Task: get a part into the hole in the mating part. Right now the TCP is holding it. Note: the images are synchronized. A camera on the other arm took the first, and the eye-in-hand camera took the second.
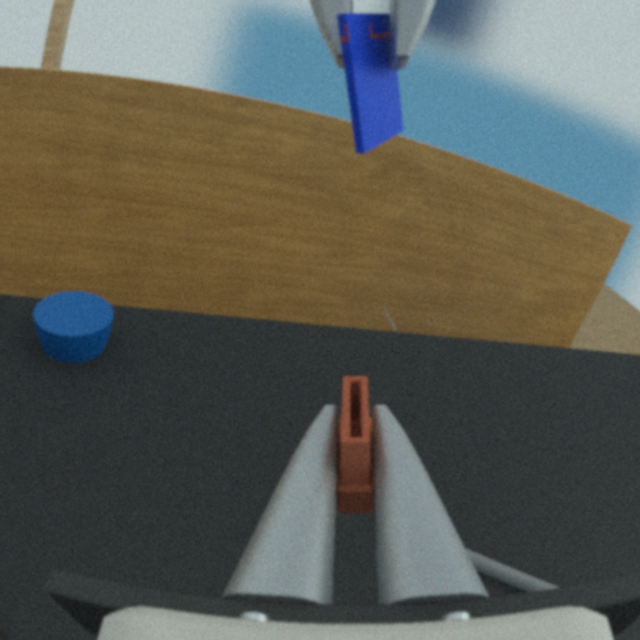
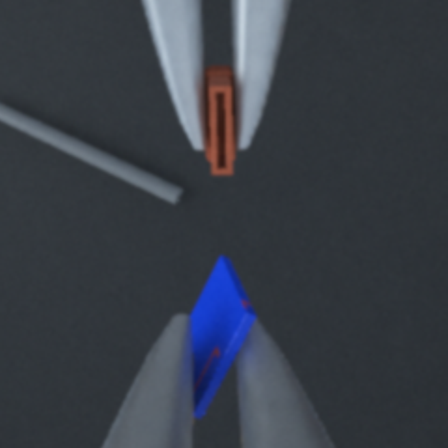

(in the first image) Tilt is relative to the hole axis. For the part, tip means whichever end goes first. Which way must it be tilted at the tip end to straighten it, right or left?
left

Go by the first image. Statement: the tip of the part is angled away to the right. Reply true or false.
true

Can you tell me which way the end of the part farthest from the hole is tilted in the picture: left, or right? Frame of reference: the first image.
Left

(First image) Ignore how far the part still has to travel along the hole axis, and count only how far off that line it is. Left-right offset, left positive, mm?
-5.8 mm

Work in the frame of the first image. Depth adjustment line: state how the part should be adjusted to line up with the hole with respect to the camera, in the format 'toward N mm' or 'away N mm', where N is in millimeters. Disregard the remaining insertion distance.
toward 20.7 mm

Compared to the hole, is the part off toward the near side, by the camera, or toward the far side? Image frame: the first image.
Toward the far side, 20.7 mm.

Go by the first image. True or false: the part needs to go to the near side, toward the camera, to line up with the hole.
True

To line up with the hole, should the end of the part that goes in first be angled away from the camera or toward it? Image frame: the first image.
toward
